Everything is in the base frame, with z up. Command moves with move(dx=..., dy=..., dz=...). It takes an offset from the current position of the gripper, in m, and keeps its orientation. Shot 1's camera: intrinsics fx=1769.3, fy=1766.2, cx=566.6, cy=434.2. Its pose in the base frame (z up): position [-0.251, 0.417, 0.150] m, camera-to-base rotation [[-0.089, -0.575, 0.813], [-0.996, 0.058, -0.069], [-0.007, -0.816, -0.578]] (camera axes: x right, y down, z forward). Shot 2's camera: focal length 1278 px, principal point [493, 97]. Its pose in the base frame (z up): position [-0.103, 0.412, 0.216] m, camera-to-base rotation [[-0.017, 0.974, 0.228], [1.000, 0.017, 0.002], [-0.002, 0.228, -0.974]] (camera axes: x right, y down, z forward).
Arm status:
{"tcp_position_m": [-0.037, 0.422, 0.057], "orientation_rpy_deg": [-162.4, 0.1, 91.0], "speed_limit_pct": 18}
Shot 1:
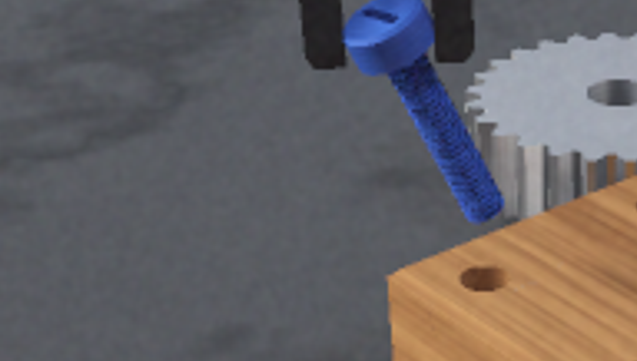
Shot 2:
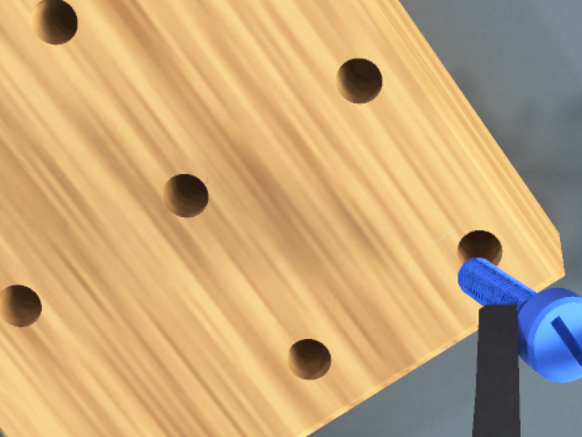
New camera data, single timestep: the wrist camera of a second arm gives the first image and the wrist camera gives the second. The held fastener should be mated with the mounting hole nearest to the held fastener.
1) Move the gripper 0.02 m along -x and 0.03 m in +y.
move(dx=-0.020, dy=0.030, dz=0.000)
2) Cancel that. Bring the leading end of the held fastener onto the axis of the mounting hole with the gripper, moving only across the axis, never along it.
move(dx=0.000, dy=0.001, dz=0.000)
